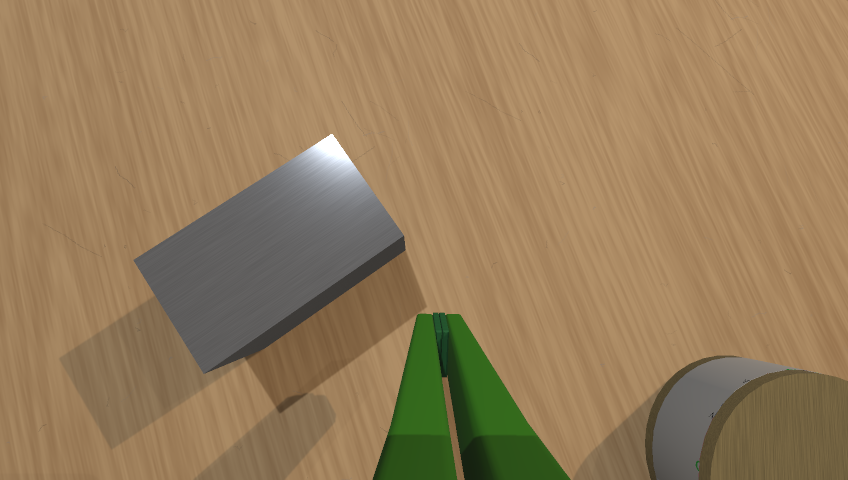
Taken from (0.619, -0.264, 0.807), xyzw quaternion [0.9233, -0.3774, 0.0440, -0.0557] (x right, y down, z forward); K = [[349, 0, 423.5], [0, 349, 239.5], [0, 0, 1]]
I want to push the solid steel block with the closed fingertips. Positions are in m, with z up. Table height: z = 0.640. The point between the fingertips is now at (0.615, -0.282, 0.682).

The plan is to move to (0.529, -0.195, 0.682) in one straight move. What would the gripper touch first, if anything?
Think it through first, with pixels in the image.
Path of the gripper's tip: (438, 333) to (73, 332)
Height above the table: 0.042 m to 0.042 m
After 0.043 m, a finger hits the solid steel block at (288, 314).
Answer: The solid steel block

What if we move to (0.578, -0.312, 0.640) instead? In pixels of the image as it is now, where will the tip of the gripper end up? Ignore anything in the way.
(420, 430)

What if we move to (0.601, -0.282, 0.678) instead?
(408, 361)
